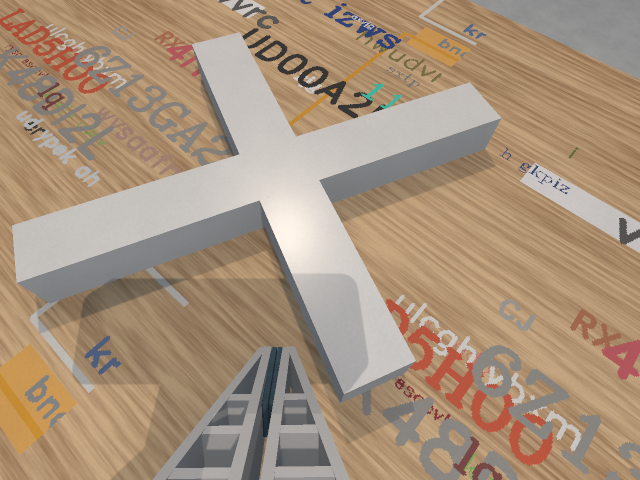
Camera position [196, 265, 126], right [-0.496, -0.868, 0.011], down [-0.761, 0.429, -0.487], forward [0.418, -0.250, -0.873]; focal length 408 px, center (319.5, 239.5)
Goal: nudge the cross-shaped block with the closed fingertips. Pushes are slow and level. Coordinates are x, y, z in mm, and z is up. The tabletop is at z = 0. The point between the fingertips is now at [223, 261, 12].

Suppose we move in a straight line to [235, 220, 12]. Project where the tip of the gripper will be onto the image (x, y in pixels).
[377, 261]

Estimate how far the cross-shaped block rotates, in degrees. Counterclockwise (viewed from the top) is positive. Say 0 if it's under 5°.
20

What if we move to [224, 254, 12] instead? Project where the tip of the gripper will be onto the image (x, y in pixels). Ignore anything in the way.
[299, 346]

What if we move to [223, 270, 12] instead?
[249, 377]

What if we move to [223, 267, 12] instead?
[257, 372]

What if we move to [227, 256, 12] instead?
[289, 340]

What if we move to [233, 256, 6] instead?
[279, 328]

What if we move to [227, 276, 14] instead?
[220, 375]
